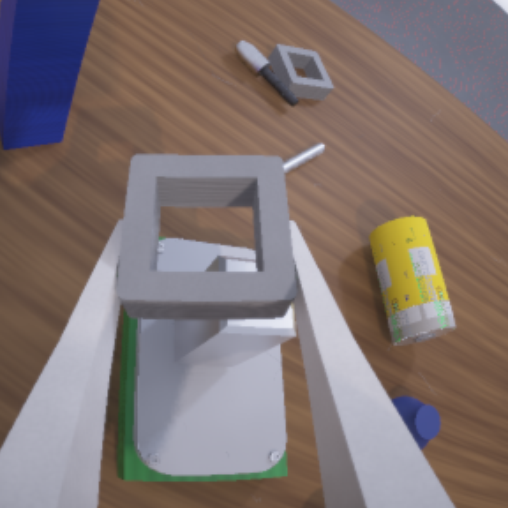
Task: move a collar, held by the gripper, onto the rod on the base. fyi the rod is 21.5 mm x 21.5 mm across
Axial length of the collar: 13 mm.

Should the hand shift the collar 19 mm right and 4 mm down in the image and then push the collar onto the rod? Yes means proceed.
No. Swing the collar's rear end 18° right, pivoting on its leading end. Then make that move, and slide it straight on.
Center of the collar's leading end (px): (206, 248)
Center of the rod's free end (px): (259, 294)
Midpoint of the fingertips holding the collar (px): (206, 228)
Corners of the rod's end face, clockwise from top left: (226, 259), (287, 266), (293, 328), (227, 325)
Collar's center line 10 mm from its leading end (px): (206, 228)
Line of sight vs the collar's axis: 26°
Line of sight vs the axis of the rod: 30°
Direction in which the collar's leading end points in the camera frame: [-0.07, 0.64, 0.77]
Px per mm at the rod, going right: 3.5
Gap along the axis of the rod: 14 mm
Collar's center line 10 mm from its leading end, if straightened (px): (221, 229)
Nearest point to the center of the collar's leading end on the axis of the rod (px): (283, 275)
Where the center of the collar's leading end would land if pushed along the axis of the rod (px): (189, 270)
